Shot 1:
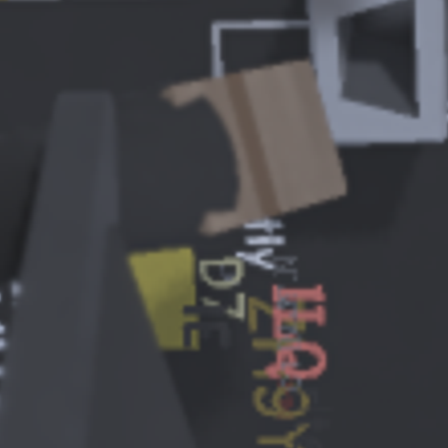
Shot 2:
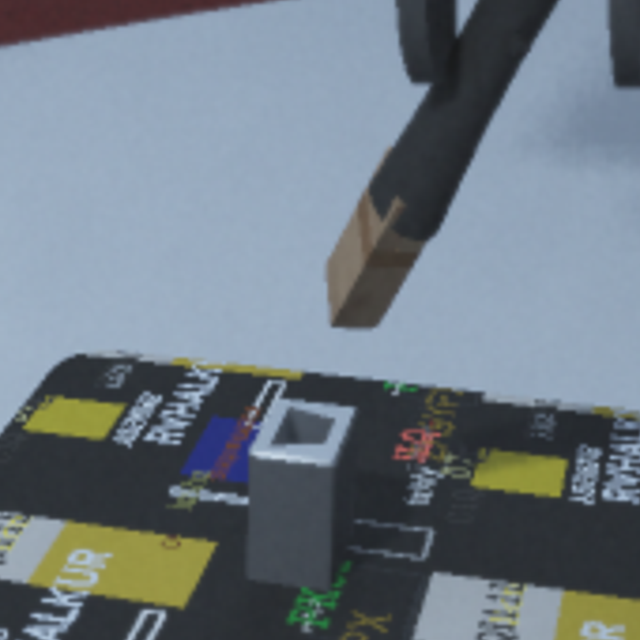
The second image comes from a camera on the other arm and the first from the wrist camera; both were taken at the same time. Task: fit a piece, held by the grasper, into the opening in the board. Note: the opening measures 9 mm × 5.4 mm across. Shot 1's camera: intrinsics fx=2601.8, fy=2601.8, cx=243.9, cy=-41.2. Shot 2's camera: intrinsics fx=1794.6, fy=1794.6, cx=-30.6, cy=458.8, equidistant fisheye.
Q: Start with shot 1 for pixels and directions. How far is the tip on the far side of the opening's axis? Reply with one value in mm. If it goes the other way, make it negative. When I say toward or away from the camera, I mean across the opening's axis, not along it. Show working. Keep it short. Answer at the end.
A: Shot 1: tip at [300, 134], opening at [377, 58]
Shot 2: tip at [348, 307], opening at [304, 428]
Let g be the gap along the axis, d the offset away from shot 1's camera, and s the offset to the right in shot 1
s ≈ -4.1 mm
In shot 1 it looks 5.5 mm out along the axis: 0.34 g + 0.94 d + 0.03 s = 5.5
In shot 2 it looks 12.2 mm out along the axis: 0.89 g + 0.42 d + 0.19 s = 12.2
Solving: g = 14.2 mm, d = 0.9 mm
Final answer: 0.9
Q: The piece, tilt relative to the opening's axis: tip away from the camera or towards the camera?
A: Away
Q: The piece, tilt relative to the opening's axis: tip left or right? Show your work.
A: Tip at [300, 134]
30 mm back along its center line: [28, 201]
If it were straight, that would be at [257, 340]
The difference has a component of 252.0 px left
At about 18.78 px/mm, that's 252.0 / 18.78 = 13.4 mm
Its back end leans asin(13.4 / 30) = 27° that way, so its tip points right
Final answer: Right
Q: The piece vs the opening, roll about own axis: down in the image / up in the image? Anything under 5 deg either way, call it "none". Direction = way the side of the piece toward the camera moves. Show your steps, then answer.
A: Across its tip, its midline runs from [285, 79] to [316, 189]
Matched to the opening, that would run from [301, 78] to [299, 190]
So it's rolled about 19° up in the image
Final answer: Up
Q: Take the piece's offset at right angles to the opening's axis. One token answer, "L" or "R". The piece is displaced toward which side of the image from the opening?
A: L
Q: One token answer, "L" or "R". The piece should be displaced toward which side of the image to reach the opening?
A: R
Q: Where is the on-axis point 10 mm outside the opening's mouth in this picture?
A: [369, 109]
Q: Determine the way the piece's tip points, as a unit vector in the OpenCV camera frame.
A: [0.51, -0.06, 0.86]
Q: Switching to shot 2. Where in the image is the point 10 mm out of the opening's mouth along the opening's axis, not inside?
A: [306, 340]
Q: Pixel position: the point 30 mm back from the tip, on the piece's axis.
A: [474, 78]
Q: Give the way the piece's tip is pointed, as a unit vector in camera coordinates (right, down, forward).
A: [-0.24, 0.62, 0.74]
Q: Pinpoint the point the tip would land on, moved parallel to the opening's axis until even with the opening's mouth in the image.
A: [344, 433]
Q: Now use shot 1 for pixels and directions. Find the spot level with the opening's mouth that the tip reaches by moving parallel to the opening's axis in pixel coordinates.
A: [316, 60]
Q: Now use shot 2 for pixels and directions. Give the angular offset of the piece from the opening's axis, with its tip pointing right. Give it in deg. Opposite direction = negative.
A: -21
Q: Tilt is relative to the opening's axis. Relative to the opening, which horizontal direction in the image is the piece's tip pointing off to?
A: Left
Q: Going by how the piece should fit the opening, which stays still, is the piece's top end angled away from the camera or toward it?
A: The top end is angled 18 degrees toward the camera.
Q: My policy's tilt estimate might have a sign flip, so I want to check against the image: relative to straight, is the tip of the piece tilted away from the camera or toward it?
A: The tip is tilted away from the camera.
